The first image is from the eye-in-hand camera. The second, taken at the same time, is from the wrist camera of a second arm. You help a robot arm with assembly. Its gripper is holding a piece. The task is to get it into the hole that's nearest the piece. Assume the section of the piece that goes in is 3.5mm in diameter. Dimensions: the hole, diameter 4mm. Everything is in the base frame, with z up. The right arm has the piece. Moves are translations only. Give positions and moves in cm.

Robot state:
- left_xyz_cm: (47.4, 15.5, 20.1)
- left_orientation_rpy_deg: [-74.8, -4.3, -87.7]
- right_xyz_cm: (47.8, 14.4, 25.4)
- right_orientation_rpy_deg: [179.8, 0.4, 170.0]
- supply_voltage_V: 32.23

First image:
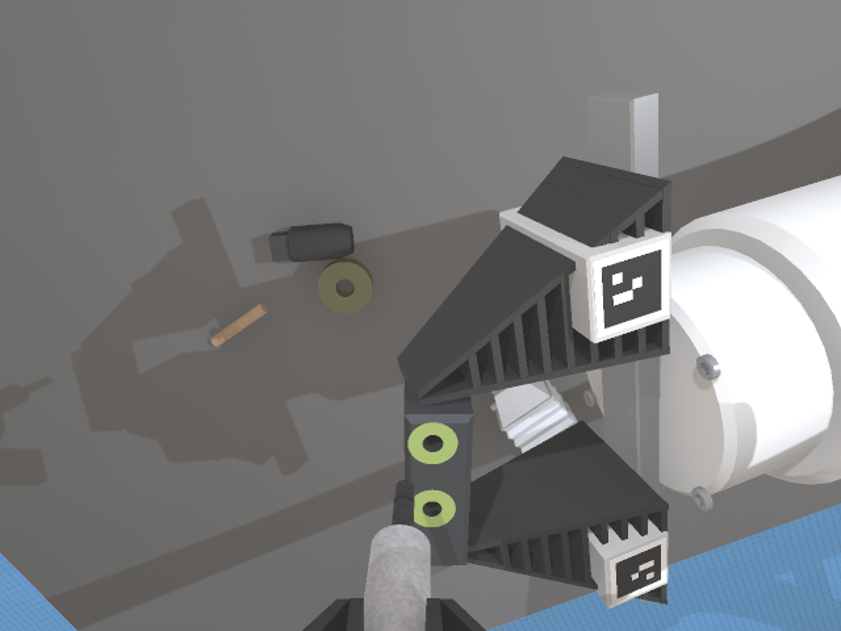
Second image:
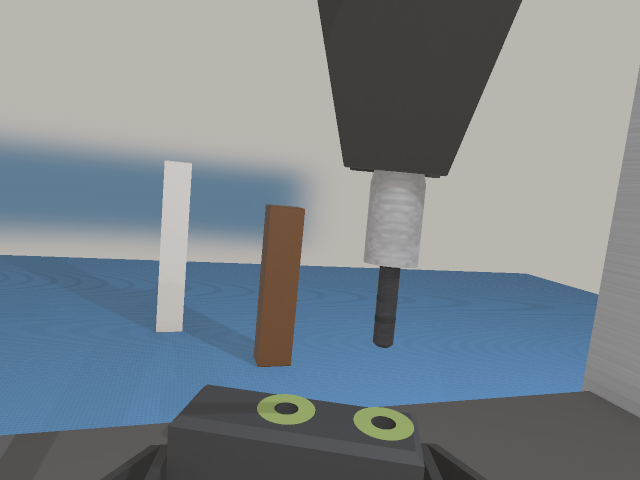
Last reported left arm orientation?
[-74.8, -4.3, -87.7]
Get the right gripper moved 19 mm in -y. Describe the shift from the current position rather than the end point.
(0.0, -1.9, 0.0)
